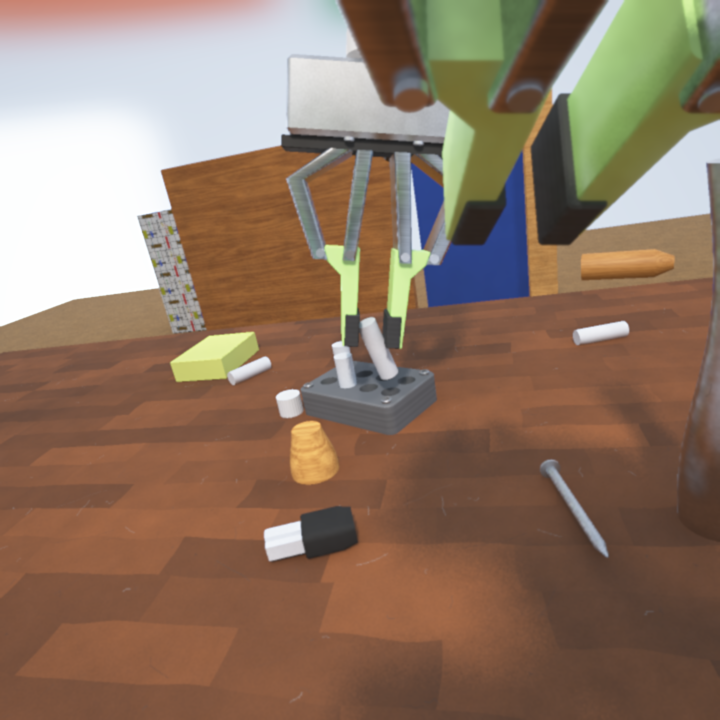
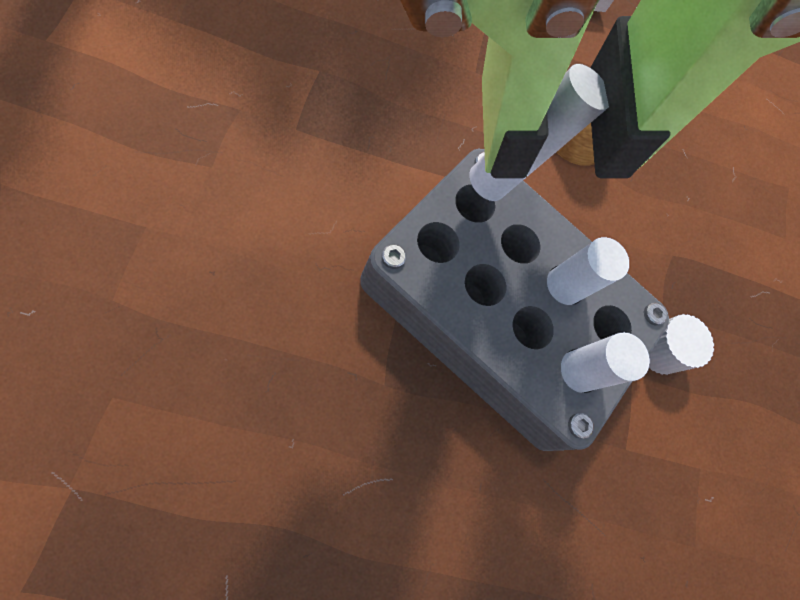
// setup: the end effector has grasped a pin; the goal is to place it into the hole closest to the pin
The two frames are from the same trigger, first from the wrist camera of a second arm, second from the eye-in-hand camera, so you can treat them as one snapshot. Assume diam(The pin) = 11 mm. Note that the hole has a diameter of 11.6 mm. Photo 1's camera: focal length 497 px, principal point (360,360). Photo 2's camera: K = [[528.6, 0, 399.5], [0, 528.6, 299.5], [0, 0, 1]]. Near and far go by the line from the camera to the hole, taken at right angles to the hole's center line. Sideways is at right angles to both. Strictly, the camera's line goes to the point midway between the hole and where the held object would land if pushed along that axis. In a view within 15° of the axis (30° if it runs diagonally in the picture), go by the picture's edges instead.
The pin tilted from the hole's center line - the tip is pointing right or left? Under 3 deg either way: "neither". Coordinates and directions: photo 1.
Right
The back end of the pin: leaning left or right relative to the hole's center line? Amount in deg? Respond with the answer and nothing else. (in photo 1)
Left, 14 deg
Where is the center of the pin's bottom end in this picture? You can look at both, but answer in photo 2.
(487,182)
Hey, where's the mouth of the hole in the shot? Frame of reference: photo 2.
(475,203)
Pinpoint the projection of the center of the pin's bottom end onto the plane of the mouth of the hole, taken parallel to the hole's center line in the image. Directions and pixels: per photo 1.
(392,391)
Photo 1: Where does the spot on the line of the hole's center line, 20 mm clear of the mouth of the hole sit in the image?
(385,360)
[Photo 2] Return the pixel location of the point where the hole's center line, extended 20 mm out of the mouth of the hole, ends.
(505,164)
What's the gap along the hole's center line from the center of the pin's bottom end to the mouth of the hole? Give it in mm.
11 mm
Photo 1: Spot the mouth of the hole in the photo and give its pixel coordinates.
(390,391)
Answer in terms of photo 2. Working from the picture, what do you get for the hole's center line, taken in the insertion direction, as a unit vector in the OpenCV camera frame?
[-0.22, 0.29, 0.93]
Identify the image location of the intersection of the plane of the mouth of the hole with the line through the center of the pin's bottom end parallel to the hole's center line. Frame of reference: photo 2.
(472,202)
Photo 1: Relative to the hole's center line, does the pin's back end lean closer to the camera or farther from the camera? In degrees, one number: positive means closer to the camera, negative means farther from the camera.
6
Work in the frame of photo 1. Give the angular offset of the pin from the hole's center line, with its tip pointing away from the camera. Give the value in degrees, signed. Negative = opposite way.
6
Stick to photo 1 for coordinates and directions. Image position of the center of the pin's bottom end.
(389,374)
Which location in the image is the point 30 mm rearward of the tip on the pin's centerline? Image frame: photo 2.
(572,103)
